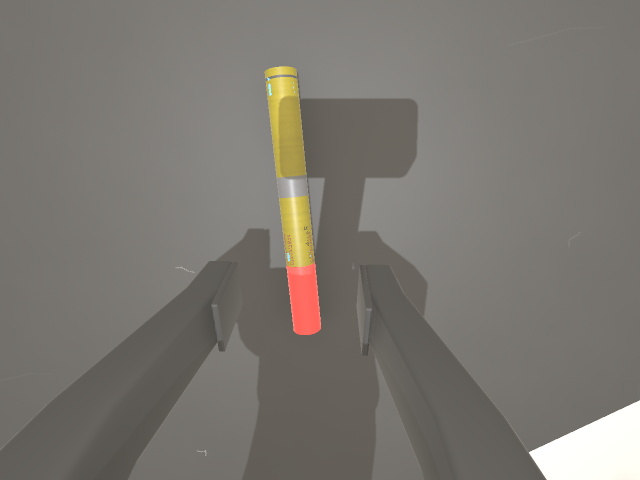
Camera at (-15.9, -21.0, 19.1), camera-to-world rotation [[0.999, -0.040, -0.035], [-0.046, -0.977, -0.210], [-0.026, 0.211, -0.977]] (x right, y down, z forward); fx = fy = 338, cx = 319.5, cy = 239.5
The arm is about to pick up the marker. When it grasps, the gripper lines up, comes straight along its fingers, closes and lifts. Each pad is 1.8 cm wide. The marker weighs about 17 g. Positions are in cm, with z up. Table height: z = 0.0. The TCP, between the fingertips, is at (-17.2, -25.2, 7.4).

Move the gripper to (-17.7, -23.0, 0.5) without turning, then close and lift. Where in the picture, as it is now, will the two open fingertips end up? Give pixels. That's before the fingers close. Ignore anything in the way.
(260, 204) and (337, 205)

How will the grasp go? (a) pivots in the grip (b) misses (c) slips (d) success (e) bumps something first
d
